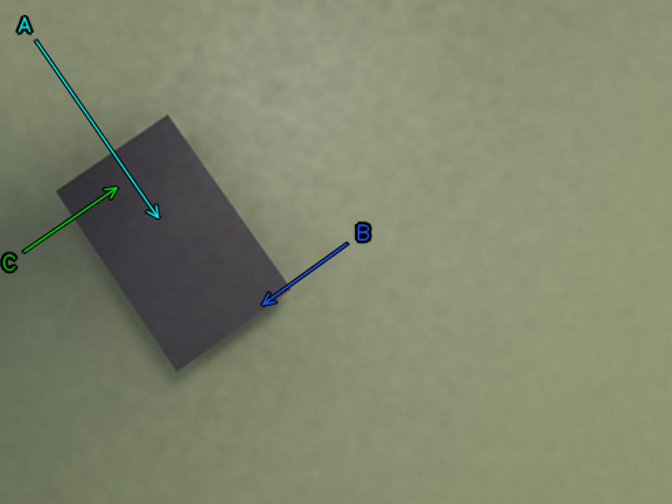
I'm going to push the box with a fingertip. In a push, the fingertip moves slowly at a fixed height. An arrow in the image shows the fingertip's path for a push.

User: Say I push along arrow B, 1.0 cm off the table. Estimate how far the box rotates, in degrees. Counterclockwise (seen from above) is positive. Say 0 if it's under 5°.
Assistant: -27
